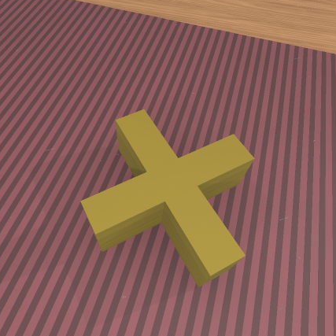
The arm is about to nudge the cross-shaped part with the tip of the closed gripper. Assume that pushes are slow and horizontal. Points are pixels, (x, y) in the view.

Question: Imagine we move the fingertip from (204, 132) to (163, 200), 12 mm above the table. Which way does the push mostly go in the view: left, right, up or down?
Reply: down

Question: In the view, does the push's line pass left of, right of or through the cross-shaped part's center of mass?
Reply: Through it

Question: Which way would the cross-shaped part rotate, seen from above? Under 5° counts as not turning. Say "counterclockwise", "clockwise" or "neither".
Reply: neither
